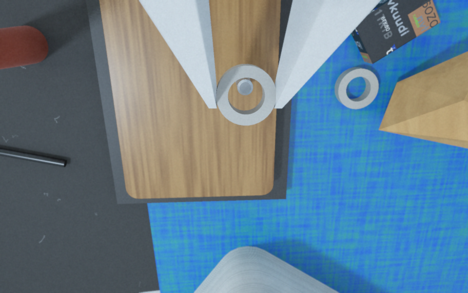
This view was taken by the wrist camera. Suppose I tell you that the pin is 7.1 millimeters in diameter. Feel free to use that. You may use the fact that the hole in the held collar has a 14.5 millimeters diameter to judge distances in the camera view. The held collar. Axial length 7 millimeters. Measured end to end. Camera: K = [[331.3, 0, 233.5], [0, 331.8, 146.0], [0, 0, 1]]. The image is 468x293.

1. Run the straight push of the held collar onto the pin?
Yes. It's lined up and straight, so push it straight on.

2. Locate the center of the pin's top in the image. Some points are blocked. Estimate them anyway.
(245, 87)

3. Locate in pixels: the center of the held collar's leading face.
(245, 93)

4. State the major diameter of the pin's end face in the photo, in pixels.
12

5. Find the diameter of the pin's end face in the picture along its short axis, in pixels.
11

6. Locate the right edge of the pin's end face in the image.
(251, 87)

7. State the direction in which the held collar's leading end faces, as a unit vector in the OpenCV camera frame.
[-0.05, -0.33, 0.94]

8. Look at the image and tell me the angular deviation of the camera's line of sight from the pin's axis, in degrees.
12

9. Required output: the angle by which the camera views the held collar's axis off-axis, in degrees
11

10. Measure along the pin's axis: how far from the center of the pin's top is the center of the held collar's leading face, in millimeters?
Unclear when looking along the axis: probably 5 to 21 mm. A side view would settle it.

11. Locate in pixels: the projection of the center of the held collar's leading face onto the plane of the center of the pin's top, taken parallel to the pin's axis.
(242, 87)

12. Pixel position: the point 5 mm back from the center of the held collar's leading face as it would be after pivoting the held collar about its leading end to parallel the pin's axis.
(245, 95)

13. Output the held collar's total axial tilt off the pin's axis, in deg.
2
